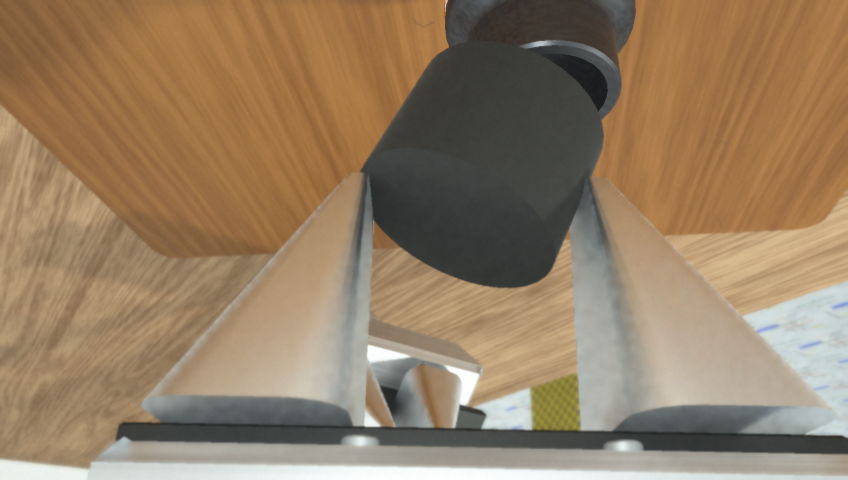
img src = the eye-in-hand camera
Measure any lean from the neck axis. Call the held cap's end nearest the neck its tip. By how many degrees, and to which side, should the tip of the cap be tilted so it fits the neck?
23° to the left
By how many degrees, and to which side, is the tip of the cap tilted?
23° to the right
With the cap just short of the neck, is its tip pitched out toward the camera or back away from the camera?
Back away from the camera
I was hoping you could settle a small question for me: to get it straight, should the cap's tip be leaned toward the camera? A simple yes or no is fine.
Yes
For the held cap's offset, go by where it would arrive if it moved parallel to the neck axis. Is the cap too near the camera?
Yes
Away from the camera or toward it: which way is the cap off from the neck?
toward
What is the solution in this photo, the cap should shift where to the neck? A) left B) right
B
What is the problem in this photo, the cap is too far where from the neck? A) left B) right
A
